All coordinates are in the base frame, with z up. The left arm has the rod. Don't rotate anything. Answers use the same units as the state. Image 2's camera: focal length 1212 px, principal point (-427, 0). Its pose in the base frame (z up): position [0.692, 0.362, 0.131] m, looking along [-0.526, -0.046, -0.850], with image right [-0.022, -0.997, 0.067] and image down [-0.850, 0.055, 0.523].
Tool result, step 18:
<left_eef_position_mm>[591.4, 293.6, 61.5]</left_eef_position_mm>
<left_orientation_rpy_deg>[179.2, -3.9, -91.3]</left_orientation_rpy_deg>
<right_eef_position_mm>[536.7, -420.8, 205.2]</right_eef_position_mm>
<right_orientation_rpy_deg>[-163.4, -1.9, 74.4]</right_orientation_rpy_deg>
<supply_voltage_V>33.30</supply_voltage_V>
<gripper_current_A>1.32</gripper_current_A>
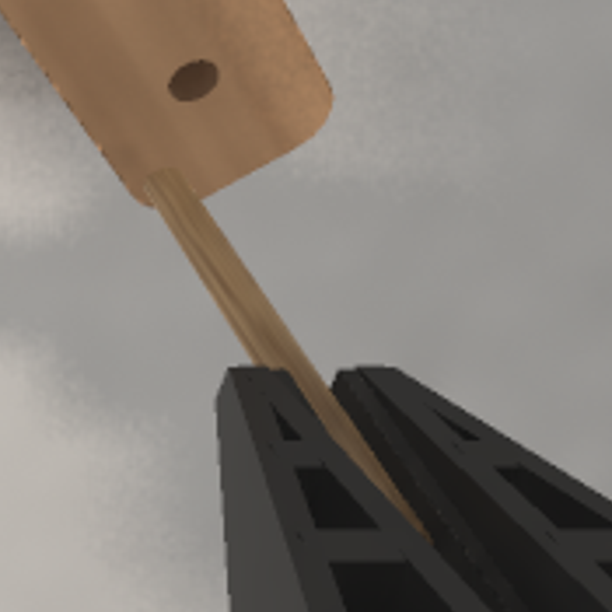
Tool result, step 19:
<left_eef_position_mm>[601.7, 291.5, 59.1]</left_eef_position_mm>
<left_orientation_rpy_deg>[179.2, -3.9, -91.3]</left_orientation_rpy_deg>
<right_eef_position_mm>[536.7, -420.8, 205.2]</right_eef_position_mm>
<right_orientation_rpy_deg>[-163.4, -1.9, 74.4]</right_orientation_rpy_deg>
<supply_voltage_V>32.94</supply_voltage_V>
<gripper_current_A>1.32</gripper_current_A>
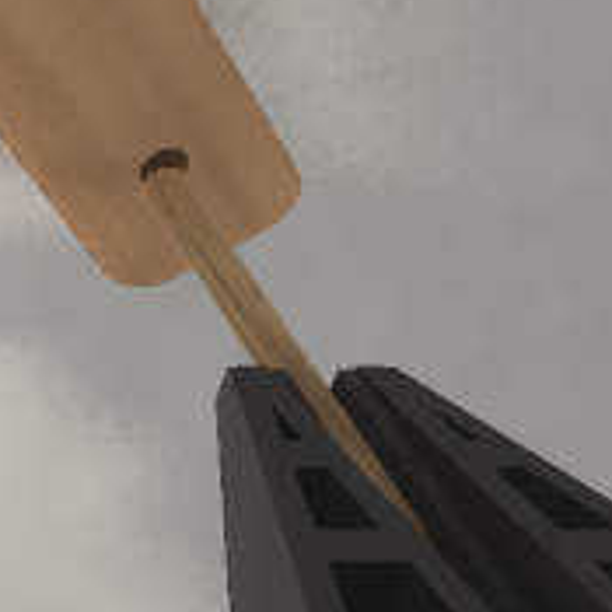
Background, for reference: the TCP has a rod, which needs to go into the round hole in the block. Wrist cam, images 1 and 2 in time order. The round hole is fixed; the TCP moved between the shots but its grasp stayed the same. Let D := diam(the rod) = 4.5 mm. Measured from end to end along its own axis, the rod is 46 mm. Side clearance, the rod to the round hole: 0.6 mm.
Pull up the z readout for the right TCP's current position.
205.2
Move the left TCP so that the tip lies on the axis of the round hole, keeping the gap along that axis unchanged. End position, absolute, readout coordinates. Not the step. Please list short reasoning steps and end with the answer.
Now at [601.7, 291.5, 59.1]
Move by [0.8, -0.7, 0.0]
x: 601.7 + 0.8 = 602.5
y: 291.5 - 0.7 = 290.8
z: 59.1 + 0.0 = 59.1
=> [602.5, 290.8, 59.1]
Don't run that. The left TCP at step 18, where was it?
[591.4, 293.6, 61.5]
